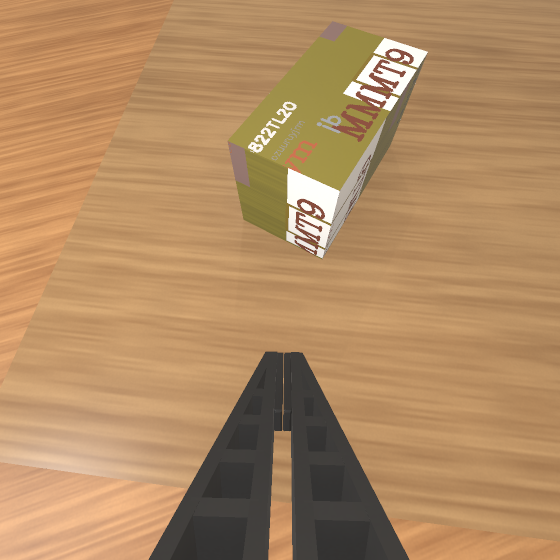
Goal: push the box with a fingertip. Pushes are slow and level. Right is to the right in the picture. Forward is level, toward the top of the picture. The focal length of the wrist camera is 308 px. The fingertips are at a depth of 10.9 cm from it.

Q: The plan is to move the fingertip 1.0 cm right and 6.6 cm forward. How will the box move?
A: It slides along with almost no turn.
